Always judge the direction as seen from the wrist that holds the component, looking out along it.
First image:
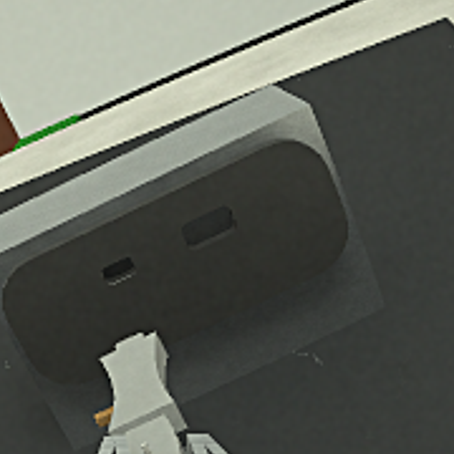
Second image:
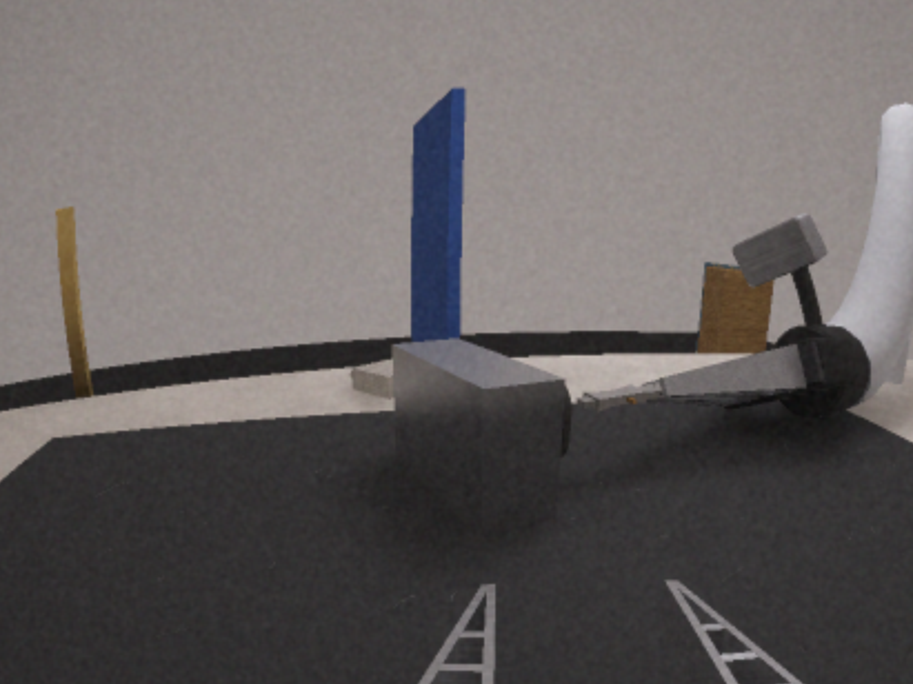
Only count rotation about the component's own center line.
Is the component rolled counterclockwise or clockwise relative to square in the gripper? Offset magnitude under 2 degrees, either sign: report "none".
Counterclockwise
